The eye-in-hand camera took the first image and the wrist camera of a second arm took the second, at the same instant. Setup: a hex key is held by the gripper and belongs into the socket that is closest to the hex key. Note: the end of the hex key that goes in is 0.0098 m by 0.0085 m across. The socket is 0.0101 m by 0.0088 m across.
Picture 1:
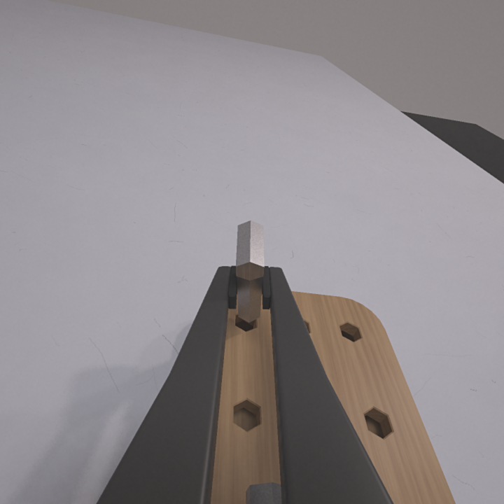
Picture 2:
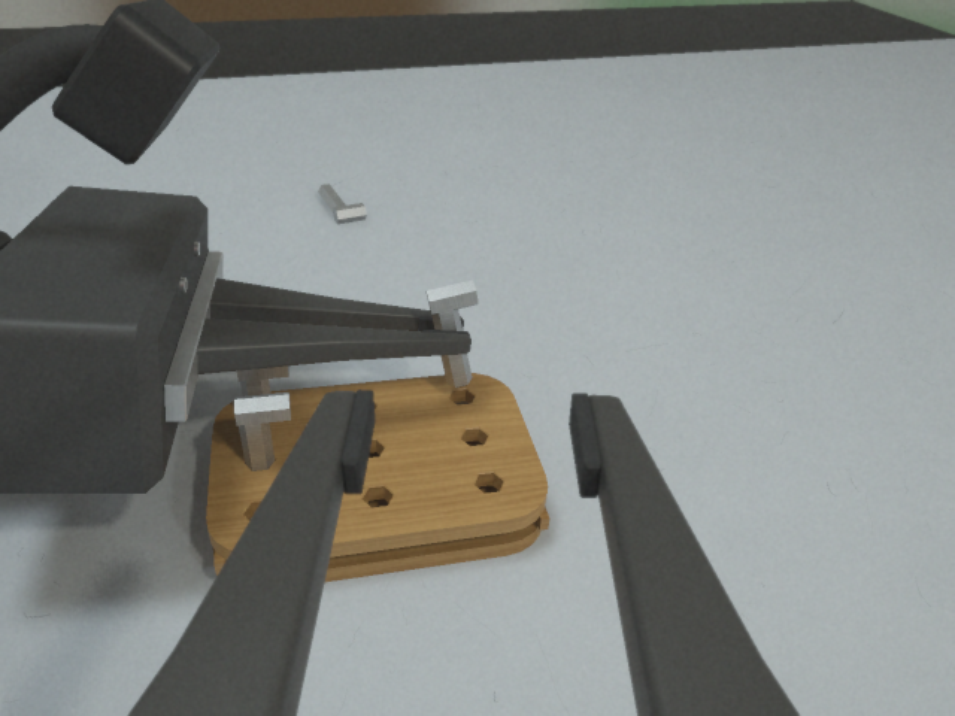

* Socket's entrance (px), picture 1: [246, 320]
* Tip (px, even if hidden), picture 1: [249, 312]
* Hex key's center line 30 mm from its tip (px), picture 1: [249, 267]
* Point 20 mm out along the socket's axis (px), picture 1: [255, 287]
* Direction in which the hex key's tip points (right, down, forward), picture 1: [-0.01, 0.63, 0.78]
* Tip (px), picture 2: [459, 382]
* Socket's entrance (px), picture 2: [461, 396]
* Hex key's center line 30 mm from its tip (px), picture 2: [444, 311]
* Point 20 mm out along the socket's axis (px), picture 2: [464, 354]
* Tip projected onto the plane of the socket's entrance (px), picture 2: [459, 396]
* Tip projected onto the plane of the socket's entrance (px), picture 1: [246, 323]

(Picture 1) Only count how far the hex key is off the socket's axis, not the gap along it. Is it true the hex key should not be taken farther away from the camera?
No

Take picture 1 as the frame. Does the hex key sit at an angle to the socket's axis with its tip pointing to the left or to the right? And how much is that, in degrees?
Right, 7°

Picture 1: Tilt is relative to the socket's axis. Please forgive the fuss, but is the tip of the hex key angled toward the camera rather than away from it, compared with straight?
No
